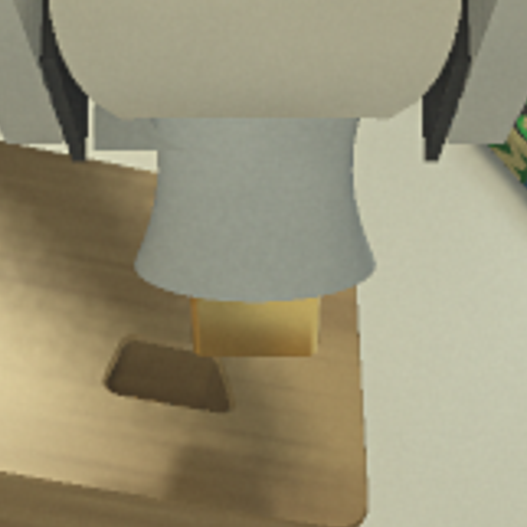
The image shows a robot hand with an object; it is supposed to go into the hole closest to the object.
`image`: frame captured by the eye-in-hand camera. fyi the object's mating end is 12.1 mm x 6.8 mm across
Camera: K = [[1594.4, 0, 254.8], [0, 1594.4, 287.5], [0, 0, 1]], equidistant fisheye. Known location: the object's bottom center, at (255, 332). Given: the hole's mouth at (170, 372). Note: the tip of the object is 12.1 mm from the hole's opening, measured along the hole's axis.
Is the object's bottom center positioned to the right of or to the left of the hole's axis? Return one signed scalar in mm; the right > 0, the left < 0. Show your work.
Bottom at (255, 332), hole at (170, 372)
Gap along the axis ≈ 12.1 mm
Pushed straight in, it lands at (223, 408)
Its miss has a component of 62.5 px to the right
Scale that way ≈ 9.68 px/mm
Offset = 62.5 / 9.68 = 6.5 mm
Answer: +6.5

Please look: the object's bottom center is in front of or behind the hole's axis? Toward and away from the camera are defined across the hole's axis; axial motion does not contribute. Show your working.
Bottom at (255, 332), hole at (170, 372)
Gap along the axis ≈ 12.1 mm
Pushed straight in, it lands at (223, 408)
Its miss has a component of 14.3 px toward the viewer
Scale that way ≈ 7.22 px/mm
Offset = 14.3 / 7.22 = 2.0 mm
Answer: In front

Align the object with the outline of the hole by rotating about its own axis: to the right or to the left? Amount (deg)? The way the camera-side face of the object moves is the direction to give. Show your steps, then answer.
Across its bottom, its midline runs from (197, 332) to (313, 332)
Matched to the hole, that would run from (197, 332) to (313, 332)
So it's rolled about 0°
Answer: 0 degrees

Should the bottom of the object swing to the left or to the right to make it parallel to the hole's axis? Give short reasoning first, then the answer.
Bottom at (255, 332)
30 mm back along its center line: (255, 93)
If it were straight, that would be at (350, 104)
The difference has a component of 92.9 px to the left
At about 11.83 px/mm, that's 92.9 / 11.83 = 7.9 mm
Its top leans asin(7.9 / 30) = 15° that way, so its bottom points to the right
Answer: Left
